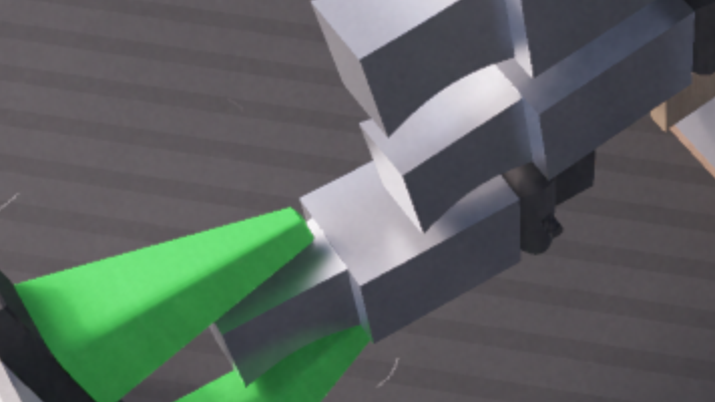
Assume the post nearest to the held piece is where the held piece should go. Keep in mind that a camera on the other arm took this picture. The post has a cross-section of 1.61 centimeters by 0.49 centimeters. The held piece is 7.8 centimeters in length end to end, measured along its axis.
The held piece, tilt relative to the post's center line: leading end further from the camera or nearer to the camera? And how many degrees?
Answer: Further, 5 degrees
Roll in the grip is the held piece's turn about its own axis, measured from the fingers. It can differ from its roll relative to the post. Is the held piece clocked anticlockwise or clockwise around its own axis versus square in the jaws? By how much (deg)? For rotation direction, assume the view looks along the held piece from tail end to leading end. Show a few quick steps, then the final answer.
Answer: Across its leading end, its midline runs from [570, 126] to [596, 158]
Square in the fingers, that would run from [570, 129] to [596, 154]
So it's rolled about 14° clockwise
Answer: Clockwise, 14 degrees
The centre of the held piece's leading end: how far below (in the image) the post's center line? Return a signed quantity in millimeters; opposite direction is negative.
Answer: -2.2
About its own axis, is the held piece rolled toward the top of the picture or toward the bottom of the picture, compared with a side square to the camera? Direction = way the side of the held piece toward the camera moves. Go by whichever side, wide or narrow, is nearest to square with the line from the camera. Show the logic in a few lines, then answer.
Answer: Across its leading end, its midline runs from [570, 126] to [596, 158]
Square to the camera, that would run from [572, 121] to [594, 162]
So it's rolled about 30° toward the top of the picture
Answer: Up
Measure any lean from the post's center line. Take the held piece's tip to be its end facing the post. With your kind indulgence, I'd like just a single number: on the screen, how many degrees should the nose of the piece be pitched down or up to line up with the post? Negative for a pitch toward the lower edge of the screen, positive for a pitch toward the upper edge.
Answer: +6°
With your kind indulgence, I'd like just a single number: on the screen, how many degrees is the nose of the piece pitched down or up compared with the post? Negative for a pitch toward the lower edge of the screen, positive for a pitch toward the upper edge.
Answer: -6°
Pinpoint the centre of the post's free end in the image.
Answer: [658, 104]
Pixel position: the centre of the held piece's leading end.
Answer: [583, 142]
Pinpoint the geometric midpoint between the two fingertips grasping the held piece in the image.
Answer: [336, 274]
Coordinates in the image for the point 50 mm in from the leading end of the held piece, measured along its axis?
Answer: [360, 260]
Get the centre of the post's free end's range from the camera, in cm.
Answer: 26.7 cm
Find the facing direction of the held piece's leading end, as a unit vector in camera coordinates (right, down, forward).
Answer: [0.80, -0.47, 0.38]
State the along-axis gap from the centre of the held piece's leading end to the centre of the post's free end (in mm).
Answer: 17.3 mm
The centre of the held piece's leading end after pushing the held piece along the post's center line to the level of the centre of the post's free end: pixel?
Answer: [650, 96]
